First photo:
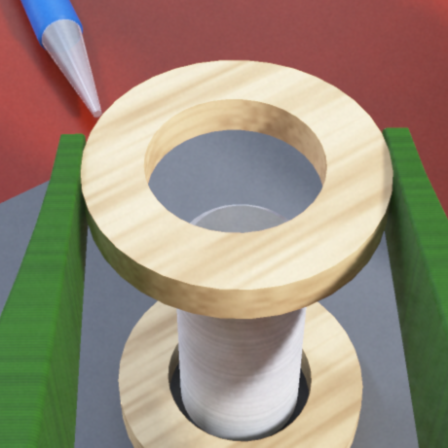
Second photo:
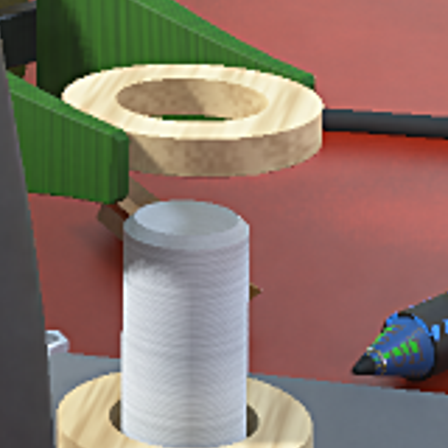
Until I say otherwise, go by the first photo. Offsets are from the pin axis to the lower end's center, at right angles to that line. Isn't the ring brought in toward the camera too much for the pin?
Yes
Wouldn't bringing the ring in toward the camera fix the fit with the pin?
No
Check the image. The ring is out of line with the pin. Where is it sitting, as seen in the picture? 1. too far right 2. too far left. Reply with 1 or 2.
2
